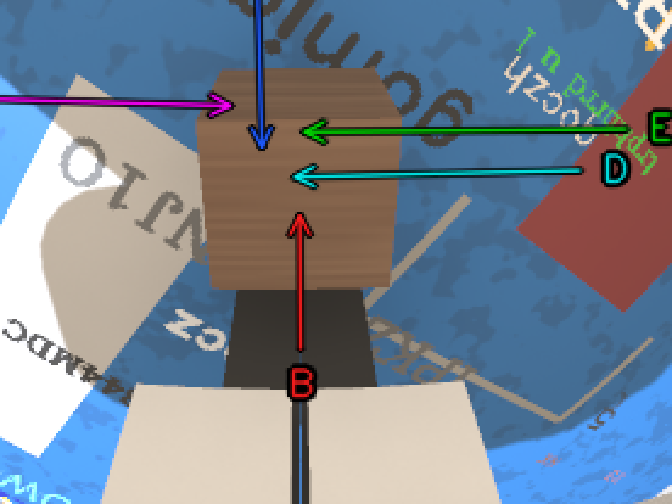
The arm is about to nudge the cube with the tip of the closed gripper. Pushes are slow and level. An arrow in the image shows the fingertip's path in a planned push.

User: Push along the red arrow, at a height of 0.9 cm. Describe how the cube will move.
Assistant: It slides along with almost no turn.
